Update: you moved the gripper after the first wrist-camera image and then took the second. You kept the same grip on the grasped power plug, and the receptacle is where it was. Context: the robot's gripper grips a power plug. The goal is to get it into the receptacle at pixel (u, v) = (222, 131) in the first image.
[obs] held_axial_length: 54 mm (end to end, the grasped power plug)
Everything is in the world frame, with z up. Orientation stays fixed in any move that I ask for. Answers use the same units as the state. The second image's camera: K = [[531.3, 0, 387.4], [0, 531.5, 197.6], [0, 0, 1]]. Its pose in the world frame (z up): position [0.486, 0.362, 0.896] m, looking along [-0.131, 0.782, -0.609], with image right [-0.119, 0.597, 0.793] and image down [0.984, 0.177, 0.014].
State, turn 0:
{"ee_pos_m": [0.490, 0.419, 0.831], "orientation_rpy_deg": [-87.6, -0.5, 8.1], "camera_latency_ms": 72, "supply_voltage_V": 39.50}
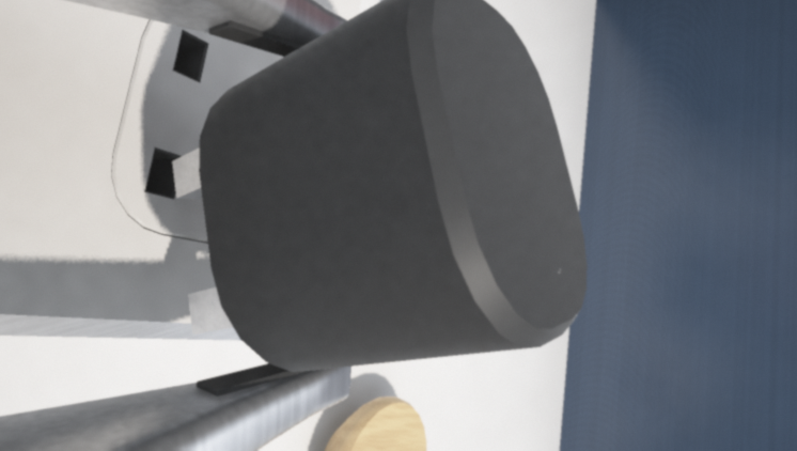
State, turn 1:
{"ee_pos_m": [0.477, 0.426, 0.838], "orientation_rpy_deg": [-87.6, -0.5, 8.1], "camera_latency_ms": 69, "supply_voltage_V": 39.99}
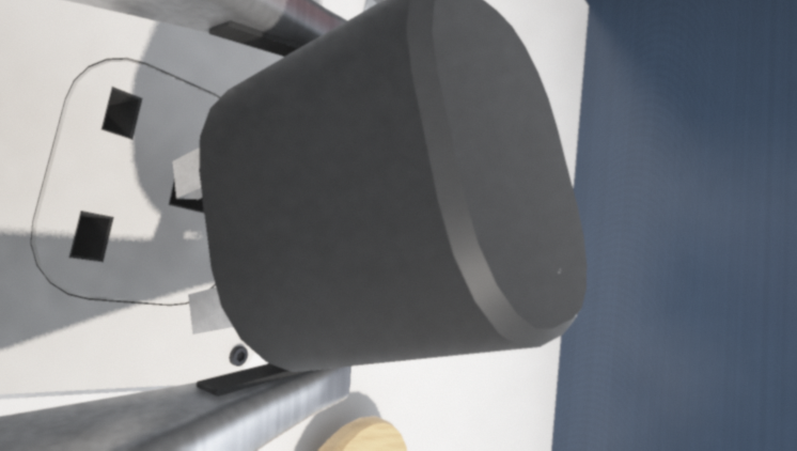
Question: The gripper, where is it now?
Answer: [0.477, 0.426, 0.838]
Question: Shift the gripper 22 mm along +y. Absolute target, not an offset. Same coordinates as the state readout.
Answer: [0.477, 0.448, 0.838]
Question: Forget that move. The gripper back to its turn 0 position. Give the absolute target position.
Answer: [0.490, 0.419, 0.831]
